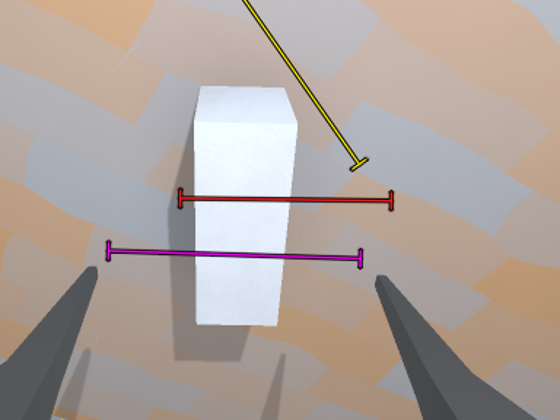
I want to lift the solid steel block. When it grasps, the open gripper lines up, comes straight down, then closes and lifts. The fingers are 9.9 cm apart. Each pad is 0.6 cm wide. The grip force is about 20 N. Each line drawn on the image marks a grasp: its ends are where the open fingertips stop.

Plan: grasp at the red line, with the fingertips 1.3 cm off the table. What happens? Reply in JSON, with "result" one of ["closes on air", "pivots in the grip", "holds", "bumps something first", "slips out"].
{"result": "holds"}
